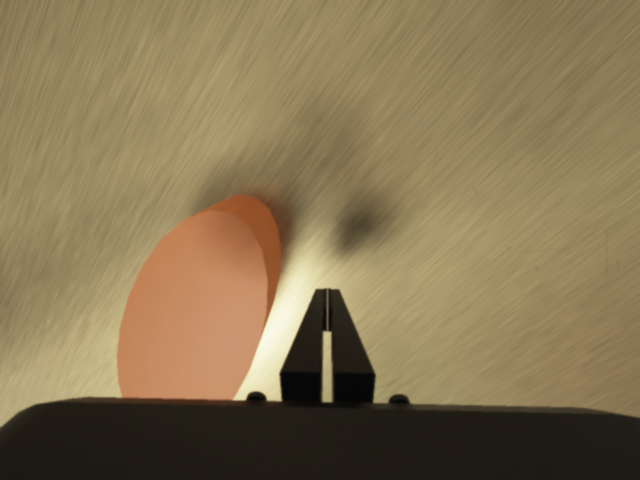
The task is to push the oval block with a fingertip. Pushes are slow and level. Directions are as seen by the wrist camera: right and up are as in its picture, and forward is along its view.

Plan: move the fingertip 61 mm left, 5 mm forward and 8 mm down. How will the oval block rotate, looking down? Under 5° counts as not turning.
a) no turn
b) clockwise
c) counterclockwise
c
